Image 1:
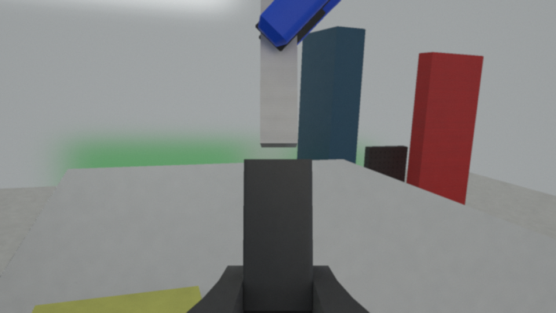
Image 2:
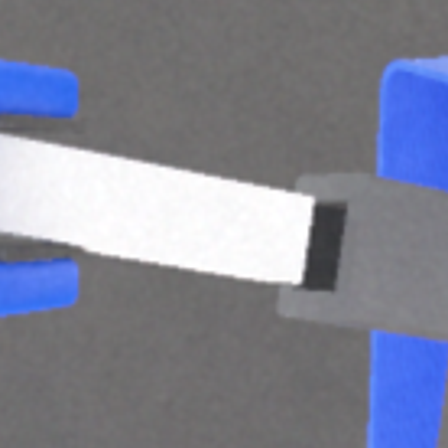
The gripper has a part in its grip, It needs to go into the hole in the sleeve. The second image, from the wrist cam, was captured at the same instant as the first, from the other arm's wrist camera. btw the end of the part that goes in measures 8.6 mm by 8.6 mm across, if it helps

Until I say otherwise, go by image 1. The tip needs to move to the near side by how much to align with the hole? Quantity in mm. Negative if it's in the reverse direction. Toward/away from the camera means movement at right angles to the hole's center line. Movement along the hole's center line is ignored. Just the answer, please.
0.0
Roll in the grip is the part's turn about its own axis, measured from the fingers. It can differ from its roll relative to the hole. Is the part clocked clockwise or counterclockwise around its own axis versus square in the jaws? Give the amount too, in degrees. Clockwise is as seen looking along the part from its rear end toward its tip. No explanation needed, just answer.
Counterclockwise, 1 deg
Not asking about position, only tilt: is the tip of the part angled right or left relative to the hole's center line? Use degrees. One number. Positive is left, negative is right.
0
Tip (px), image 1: [278, 145]
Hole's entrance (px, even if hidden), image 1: [278, 161]
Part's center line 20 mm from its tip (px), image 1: [278, 63]
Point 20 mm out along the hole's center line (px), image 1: [278, 79]
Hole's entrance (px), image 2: [319, 245]
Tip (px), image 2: [287, 239]
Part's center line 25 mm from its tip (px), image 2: [57, 196]
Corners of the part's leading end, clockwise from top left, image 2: [274, 198], [313, 197], [300, 282], [262, 280]
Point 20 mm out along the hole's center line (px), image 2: [143, 212]
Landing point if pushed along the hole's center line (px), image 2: [320, 245]
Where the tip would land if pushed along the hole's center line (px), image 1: [278, 161]
